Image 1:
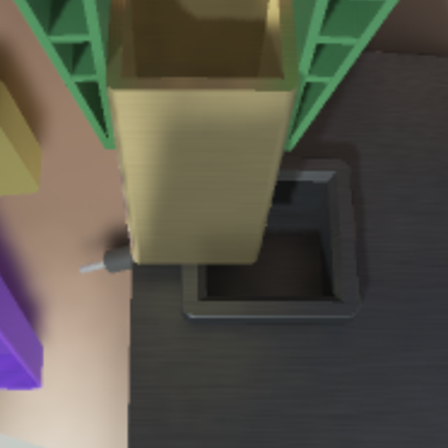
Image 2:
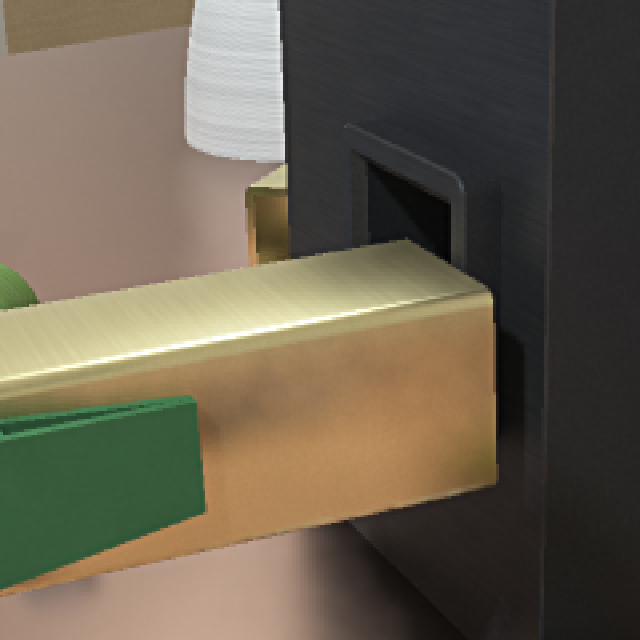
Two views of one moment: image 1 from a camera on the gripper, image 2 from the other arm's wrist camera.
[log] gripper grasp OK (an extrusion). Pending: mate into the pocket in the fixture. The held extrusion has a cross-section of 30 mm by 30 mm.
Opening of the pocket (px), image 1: (269, 233)
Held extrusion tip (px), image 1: (194, 206)
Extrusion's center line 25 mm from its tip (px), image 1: (196, 156)
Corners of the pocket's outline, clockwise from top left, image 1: (206, 176), (328, 178), (335, 293), (206, 293)
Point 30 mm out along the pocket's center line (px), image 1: (280, 177)
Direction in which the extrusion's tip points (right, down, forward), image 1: [-0.04, 0.28, 0.96]
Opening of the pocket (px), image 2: (398, 281)
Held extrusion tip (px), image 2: (448, 359)
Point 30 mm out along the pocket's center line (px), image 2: (215, 313)
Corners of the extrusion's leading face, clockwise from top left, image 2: (401, 235), (493, 290), (497, 492), (409, 418)
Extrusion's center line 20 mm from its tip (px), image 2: (320, 385)
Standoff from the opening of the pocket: 0.8 mm
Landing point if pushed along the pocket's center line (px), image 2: (453, 358)
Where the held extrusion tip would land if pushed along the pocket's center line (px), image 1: (195, 208)
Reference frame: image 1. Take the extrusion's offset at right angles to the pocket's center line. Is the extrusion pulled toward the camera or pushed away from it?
pushed
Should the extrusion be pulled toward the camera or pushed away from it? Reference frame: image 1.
pulled
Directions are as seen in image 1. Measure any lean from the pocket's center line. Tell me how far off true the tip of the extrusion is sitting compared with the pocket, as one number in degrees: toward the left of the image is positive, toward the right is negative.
1.5°
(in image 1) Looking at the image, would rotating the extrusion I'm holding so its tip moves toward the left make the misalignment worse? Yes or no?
Yes
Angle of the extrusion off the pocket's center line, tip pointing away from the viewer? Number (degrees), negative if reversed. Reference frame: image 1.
-1.3
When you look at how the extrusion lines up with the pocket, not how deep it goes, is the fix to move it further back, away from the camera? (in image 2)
Yes
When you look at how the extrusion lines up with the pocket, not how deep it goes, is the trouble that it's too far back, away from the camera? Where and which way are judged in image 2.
No
